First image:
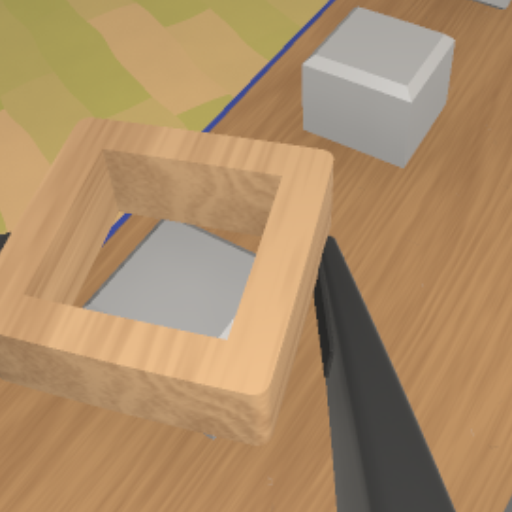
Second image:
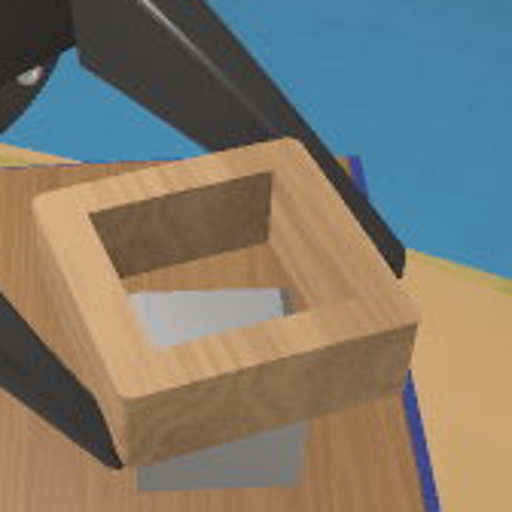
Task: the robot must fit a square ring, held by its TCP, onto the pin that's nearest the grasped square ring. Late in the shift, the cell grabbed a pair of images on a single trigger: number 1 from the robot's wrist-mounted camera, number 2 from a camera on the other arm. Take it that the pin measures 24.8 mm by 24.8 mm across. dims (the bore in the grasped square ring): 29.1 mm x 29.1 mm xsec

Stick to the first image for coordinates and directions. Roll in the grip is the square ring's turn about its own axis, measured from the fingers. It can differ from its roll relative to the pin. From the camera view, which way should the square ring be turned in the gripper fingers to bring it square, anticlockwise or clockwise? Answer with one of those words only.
anticlockwise

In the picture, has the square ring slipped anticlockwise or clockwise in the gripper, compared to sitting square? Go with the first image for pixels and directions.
clockwise

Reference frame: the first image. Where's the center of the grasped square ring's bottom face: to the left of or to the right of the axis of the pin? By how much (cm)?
0.2 cm left

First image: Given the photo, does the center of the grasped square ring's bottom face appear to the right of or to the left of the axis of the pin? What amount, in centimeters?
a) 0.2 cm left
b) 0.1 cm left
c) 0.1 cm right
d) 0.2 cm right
a

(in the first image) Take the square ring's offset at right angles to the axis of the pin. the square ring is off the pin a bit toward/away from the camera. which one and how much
toward, 2 mm

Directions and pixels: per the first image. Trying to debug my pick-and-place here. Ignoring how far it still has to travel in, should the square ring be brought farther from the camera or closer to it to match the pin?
Farther

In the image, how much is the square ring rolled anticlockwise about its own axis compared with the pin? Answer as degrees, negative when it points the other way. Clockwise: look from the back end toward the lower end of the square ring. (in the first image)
17
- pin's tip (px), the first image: (182, 284)
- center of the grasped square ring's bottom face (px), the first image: (170, 295)
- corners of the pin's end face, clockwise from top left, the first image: (168, 216), (273, 265), (198, 363), (90, 303)
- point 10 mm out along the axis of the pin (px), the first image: (174, 244)
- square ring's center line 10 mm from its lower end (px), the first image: (161, 254)
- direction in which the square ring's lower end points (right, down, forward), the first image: [0.10, 0.65, 0.75]
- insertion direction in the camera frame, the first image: [0.10, 0.65, 0.75]
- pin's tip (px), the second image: (215, 339)
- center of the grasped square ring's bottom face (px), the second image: (216, 326)
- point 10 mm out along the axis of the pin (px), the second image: (217, 291)
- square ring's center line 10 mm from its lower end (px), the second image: (217, 277)
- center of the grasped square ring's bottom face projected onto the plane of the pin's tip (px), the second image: (216, 326)
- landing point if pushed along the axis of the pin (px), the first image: (170, 295)
